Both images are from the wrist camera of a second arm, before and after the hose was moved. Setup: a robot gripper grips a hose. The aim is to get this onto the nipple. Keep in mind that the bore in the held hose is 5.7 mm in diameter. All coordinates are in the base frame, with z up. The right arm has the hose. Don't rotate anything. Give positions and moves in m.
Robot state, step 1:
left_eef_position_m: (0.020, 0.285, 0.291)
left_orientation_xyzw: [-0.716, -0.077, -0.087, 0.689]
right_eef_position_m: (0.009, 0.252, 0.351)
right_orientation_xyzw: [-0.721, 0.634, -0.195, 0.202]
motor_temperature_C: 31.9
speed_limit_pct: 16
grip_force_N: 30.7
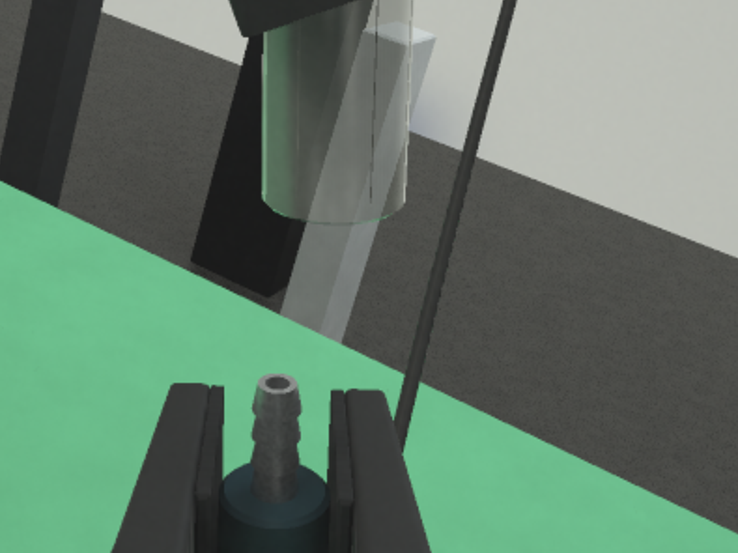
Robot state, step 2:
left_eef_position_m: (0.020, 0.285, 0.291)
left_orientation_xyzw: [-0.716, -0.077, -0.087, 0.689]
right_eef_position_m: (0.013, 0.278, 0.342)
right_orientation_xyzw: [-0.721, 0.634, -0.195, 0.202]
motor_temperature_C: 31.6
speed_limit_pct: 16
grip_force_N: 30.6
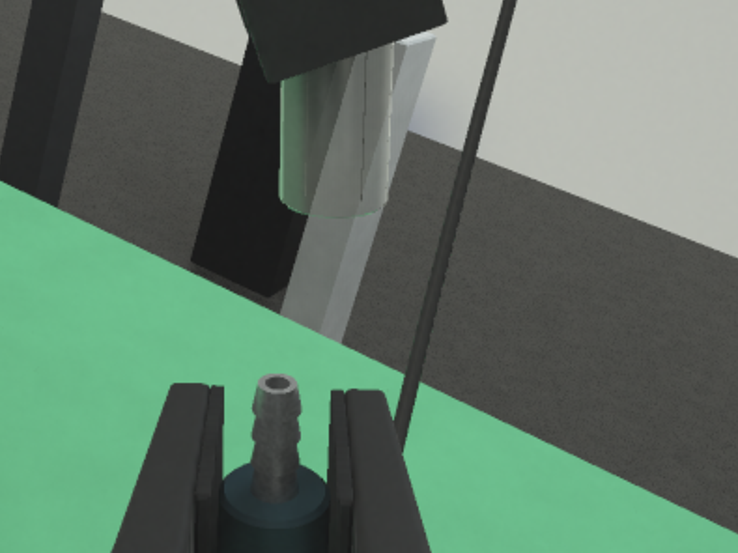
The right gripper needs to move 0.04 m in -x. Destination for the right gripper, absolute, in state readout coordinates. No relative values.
(-0.027, 0.278, 0.342)
